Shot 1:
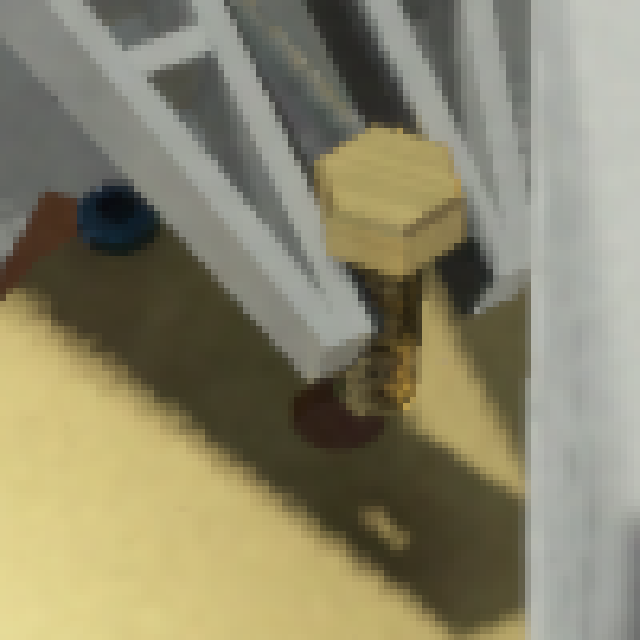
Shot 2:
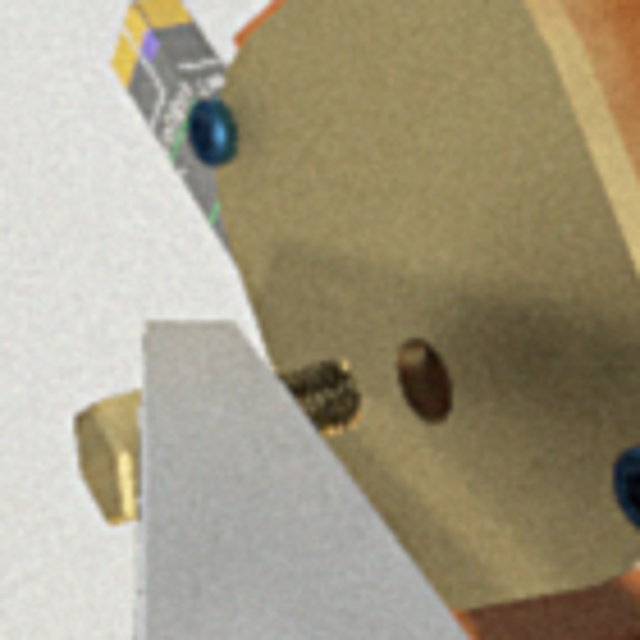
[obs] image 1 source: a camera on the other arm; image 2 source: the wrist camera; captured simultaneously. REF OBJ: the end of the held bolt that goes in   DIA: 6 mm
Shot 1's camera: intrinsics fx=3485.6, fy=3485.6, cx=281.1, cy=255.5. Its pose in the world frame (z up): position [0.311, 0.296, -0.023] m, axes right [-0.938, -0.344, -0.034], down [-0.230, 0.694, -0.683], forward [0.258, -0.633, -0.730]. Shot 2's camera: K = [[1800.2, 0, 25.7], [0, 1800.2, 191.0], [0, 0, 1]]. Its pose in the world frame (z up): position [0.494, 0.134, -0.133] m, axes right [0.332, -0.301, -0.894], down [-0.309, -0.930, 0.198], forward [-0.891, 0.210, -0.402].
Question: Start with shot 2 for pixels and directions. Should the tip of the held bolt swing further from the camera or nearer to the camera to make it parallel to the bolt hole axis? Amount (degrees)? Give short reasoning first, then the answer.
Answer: If it were straight, the held bolt would be seen about 58° from end-on
It's seen about 62° from end-on
Its tail end leans 62 - 58 = 4° further from the camera, so its tip points nearer to the camera
=> Further, 4°
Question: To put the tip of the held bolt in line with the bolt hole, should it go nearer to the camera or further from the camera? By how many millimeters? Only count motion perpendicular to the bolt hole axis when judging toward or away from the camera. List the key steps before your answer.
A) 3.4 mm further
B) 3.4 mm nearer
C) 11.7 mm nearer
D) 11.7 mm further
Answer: Shot 2: tip at (343, 392), bolt hole at (424, 381)
Shot 1: tip at (375, 387), bolt hole at (338, 413)
Let g be the gap along the axis, d the offset away from shot 2's camera, and s the offset downward in shot 2
s ≈ -1.0 mm
In shot 2 it looks 6.4 mm out along the axis: 0.83 g + 0.56 d = 6.4
In shot 1 it looks 2.7 mm across the axis (right is positive): 0.91 d + 0.41 s = 2.7
Solving: g = 5.4 mm, d = 3.4 mm
=> B
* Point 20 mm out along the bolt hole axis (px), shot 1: (332, 225)
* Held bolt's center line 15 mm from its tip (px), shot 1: (385, 246)
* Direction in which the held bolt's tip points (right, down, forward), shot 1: [-0.02, 0.67, 0.74]
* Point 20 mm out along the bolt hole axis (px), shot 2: (212, 445)
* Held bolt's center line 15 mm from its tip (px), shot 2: (179, 442)
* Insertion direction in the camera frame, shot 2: [0.89, -0.20, 0.40]
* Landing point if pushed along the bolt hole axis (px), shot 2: (397, 376)
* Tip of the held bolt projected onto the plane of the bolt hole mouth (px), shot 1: (376, 436)
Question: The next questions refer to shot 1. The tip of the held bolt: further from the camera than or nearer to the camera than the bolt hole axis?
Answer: Nearer
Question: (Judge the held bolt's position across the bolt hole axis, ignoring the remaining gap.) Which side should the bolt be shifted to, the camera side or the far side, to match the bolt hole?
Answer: The far side, 2.3 mm.
